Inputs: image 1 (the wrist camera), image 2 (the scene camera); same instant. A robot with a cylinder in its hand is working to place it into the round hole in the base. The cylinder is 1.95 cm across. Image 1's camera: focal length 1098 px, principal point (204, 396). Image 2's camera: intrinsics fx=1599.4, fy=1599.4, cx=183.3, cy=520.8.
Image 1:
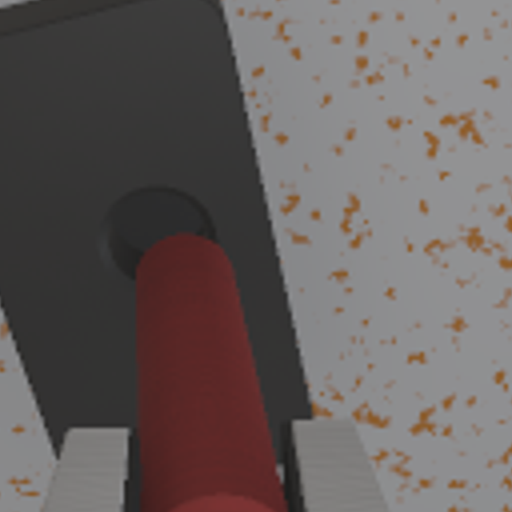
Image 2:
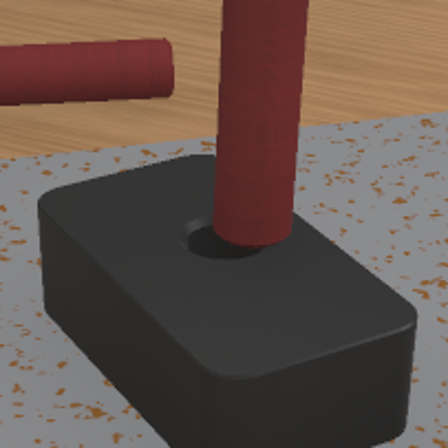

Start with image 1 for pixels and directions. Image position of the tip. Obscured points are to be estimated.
(184, 278)
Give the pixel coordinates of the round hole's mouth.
(157, 243)
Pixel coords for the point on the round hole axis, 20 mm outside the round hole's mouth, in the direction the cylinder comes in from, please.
(157, 283)
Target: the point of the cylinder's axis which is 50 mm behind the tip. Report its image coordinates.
(199, 402)
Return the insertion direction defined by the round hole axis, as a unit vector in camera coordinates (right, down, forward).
[-0.03, -0.49, 0.87]
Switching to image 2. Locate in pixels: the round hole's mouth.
(224, 236)
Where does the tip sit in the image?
(251, 232)
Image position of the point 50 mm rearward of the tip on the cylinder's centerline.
(263, 35)
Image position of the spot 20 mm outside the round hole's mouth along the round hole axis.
(226, 163)
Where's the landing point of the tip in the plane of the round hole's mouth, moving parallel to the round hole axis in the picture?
(251, 245)
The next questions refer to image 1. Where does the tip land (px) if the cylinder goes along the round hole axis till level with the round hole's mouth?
(183, 270)
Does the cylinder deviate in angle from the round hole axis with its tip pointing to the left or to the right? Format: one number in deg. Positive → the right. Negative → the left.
-1.8
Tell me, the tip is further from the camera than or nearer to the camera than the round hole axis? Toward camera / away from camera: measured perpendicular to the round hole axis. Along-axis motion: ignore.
further
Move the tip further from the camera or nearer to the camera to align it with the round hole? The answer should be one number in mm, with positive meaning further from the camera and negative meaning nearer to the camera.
-6
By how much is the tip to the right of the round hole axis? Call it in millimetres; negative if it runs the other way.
+5
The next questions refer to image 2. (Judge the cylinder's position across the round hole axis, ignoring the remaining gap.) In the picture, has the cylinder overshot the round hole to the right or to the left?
It has overshot to the right.
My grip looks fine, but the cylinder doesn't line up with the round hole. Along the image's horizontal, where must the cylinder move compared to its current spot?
To the left of it.
